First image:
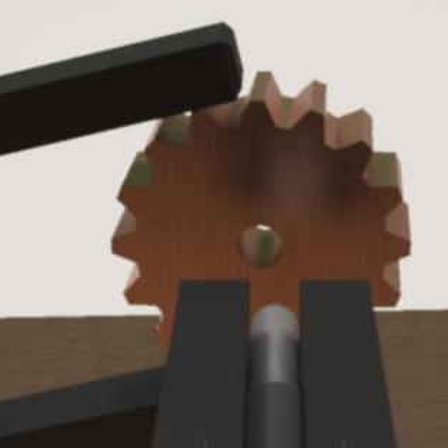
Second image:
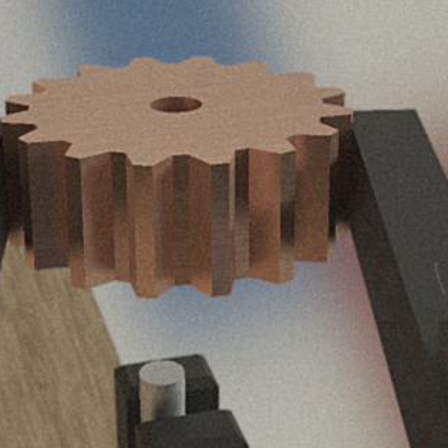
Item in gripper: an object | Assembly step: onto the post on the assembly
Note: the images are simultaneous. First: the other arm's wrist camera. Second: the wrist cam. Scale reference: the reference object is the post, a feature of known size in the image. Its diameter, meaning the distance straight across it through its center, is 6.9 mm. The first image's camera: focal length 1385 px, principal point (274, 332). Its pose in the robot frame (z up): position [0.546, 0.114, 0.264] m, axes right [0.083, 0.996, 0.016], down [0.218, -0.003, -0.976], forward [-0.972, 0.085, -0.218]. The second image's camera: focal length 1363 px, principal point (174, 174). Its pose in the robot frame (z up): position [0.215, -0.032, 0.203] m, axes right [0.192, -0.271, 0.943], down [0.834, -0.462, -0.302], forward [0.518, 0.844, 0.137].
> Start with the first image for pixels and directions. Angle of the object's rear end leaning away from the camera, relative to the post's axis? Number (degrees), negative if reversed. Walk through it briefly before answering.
Leading end at (260, 247)
10 mm back along its center line: (264, 225)
If it were straight, that would be at (260, 226)
The difference has a component of 1.1 px toward the camera
At about 5.57 px/mm, that's 1.1 / 5.57 = 0.2 mm
Its rear end leans asin(0.2 / 10) = 1° that way, so its leading end points away from the camera
Answer: -1

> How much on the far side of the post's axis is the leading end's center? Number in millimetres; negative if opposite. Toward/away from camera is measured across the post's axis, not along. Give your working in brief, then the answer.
The first image: leading end at (260, 247), post at (274, 326)
The second image: leading end at (178, 224), post at (161, 372)
Let g be the gap along the axis, d the offset away from the first image's camera, and s the offset to the right in the first image
s ≈ -2.4 mm
In the first image it looks 12.9 mm out along the axis: 0.4 g - 0.91 d - 0.01 s = 12.9
In the second image it looks 21.2 mm out along the axis: 0.84 g - 0.12 d + 0.52 s = 21.2
Solving: g = 26.4 mm, d = -2.6 mm
Answer: -2.6

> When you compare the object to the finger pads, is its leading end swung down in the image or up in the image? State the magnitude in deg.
0°

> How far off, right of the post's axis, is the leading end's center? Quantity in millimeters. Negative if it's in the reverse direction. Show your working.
Leading end at (260, 247), post at (274, 326)
Gap along the axis ≈ 26.2 mm
Pushed straight on, it lands at (258, 311)
Its miss has a component of 16.5 px left
Scale that way ≈ 6.85 px/mm
Offset = 16.5 / 6.85 = 2.4 mm
Answer: -2.4

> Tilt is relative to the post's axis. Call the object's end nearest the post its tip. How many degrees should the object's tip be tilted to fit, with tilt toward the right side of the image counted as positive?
3°

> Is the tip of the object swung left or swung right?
It's swung left.
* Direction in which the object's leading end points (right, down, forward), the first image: [-0.06, 0.42, -0.90]
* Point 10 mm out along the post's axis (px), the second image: (160, 316)
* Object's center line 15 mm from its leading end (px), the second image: (176, 126)
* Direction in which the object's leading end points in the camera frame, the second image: [0.02, 0.93, 0.36]
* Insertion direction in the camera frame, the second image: [0.02, 0.91, 0.41]
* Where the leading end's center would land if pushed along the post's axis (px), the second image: (181, 378)
